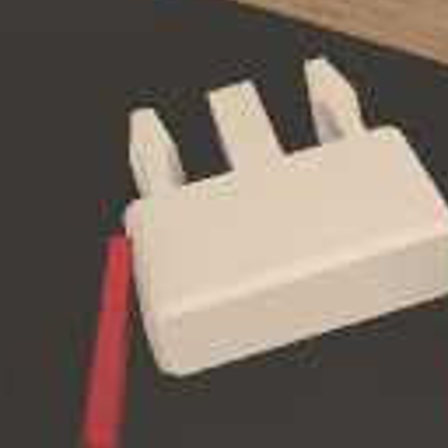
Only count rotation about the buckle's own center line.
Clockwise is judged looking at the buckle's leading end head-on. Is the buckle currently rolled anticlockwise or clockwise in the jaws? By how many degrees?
12° clockwise
